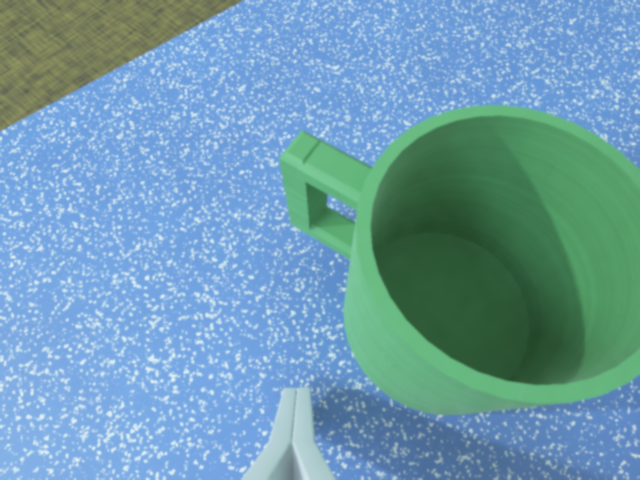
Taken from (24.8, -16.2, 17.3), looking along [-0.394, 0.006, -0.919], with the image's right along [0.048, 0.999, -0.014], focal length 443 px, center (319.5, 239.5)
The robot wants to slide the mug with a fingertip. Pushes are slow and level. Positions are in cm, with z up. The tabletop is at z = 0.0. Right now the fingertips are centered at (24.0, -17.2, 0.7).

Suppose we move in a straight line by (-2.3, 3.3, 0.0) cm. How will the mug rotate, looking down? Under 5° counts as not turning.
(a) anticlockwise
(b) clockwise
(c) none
c

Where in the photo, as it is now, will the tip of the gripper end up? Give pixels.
(383, 335)

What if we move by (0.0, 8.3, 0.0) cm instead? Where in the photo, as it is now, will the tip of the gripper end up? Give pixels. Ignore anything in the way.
(534, 394)

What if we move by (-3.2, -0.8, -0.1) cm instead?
(274, 319)

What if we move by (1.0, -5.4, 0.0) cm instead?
(140, 448)

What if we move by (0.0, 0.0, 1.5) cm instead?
(294, 405)
